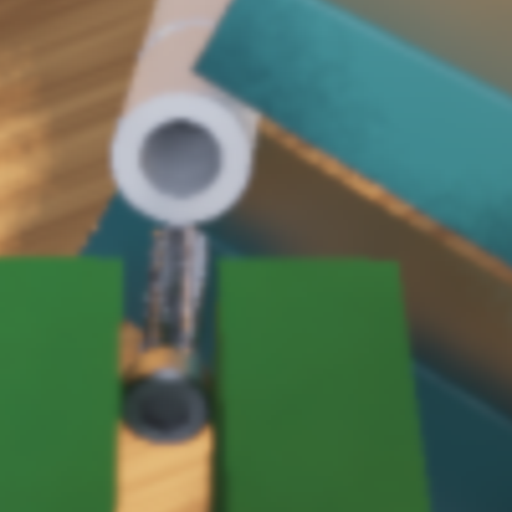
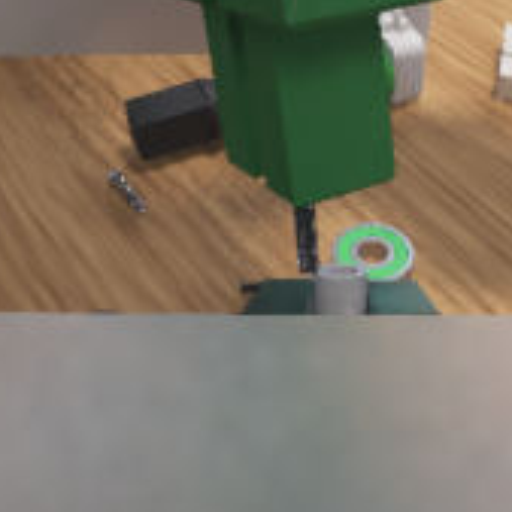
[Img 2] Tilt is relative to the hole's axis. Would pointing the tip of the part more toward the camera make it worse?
No

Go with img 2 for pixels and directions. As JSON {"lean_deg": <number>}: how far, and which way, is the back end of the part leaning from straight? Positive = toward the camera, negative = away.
{"lean_deg": 5}

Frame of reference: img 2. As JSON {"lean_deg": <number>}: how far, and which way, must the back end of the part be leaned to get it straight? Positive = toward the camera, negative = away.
{"lean_deg": -5}

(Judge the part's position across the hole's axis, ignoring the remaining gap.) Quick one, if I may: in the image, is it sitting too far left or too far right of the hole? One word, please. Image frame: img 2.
left

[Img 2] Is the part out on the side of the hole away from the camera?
No

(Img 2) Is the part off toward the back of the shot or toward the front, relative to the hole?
Toward the front

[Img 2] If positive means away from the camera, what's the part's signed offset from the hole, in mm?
-2.3 mm

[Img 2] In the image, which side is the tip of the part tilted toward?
Right

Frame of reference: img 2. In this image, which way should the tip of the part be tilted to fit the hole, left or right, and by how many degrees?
Left, 5 degrees
